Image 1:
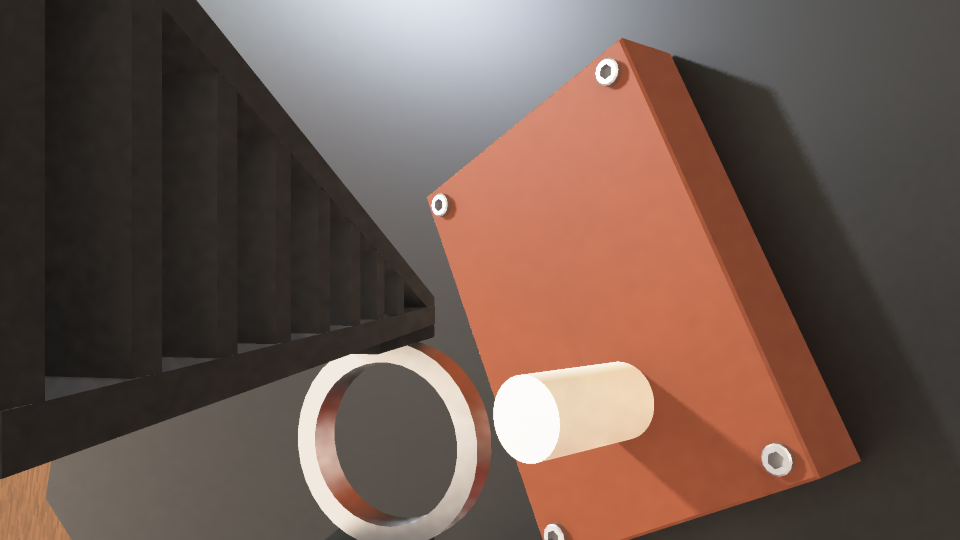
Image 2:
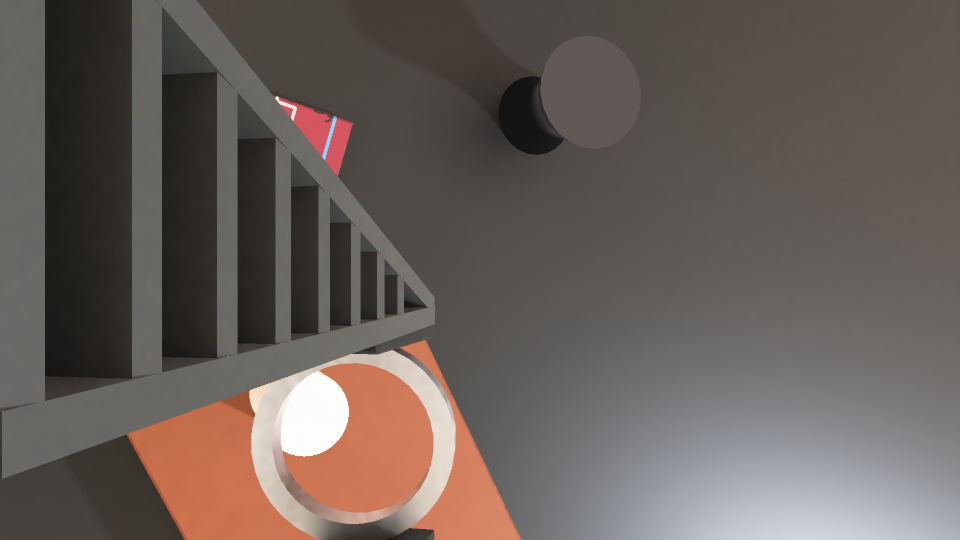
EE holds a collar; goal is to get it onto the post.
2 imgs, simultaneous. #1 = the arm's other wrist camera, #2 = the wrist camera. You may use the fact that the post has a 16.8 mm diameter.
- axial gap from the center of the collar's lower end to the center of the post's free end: 27.0 mm
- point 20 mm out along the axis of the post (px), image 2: (324, 432)
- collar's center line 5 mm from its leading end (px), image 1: (386, 443)

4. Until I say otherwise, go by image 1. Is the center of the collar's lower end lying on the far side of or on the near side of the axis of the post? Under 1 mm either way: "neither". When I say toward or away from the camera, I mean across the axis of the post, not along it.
far side

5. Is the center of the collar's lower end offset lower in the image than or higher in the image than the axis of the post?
higher

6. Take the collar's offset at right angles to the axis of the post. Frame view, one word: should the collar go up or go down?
down
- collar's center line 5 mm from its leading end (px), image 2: (353, 442)
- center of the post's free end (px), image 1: (525, 419)
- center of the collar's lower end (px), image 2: (358, 435)
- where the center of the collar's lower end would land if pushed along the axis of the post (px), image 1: (507, 418)
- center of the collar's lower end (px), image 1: (400, 438)

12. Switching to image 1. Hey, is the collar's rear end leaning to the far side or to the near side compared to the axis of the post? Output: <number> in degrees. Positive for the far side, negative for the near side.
-21

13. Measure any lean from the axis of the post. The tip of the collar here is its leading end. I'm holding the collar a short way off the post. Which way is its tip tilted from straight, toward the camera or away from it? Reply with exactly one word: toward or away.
away
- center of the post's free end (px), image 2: (307, 414)
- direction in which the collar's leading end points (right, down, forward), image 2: [0.01, -0.02, 1.00]
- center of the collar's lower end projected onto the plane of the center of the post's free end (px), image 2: (329, 410)
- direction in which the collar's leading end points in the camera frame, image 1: [0.40, 0.02, 0.92]
